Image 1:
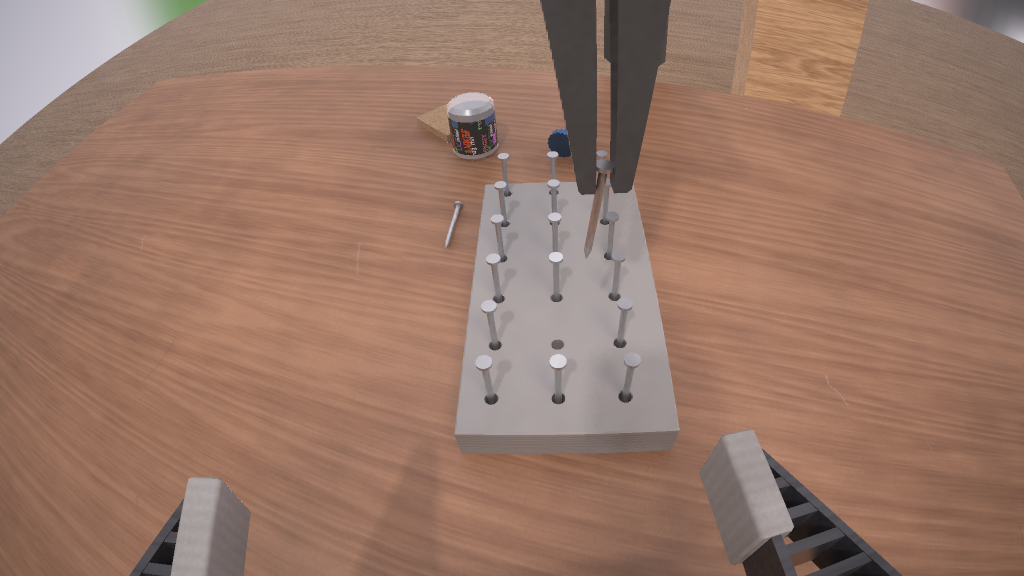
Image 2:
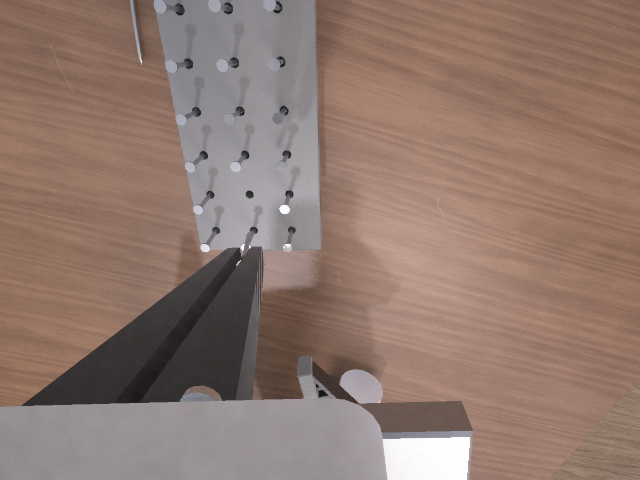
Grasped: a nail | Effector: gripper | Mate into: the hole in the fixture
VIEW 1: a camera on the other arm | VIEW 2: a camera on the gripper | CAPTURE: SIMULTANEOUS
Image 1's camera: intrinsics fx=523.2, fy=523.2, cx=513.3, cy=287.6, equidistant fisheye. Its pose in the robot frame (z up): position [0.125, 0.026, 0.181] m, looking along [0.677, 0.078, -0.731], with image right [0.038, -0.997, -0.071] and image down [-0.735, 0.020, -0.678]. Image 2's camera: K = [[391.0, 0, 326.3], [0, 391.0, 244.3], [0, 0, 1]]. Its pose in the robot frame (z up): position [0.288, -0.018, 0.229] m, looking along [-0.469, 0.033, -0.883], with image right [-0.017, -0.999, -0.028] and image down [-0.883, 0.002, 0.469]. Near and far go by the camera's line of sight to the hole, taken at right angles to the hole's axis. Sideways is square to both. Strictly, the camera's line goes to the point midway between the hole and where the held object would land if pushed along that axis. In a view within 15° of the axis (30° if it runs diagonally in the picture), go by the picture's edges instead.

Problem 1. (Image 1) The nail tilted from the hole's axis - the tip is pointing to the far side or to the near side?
Near side
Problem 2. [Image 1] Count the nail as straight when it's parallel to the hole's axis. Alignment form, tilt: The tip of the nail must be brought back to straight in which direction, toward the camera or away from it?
The tip must be brought back 2° away from the camera.
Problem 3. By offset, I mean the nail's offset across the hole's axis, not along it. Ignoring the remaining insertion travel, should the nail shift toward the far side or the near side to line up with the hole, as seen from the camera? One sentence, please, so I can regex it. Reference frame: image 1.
It should shift toward the far side.
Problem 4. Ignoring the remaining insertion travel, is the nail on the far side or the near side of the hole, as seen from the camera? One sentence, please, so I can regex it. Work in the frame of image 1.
It is on the near side.
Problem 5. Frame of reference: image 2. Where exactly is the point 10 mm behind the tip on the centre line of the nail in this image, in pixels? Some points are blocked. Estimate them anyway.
[247, 242]
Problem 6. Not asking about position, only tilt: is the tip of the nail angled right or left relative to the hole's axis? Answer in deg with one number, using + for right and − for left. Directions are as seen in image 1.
-7
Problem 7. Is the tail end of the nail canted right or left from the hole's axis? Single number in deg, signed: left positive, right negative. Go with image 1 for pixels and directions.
-7
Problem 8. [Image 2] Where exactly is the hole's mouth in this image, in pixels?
[249, 194]
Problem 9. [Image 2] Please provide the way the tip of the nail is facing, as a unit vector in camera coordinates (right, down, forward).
[-0.10, -0.44, 0.89]
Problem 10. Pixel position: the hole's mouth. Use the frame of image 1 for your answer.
[557, 344]
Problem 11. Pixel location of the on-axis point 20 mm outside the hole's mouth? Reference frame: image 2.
[240, 210]
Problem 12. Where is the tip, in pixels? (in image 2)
[249, 231]
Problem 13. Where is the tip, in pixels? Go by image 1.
[586, 258]
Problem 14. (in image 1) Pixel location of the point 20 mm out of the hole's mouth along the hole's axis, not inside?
[557, 301]
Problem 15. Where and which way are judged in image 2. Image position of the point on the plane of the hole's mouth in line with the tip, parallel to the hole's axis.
[265, 197]
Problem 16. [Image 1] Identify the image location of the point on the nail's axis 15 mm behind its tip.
[595, 211]
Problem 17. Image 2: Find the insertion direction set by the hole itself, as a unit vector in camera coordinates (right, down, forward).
[0.03, -0.47, 0.88]
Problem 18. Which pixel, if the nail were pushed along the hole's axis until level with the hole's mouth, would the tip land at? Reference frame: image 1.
[582, 347]
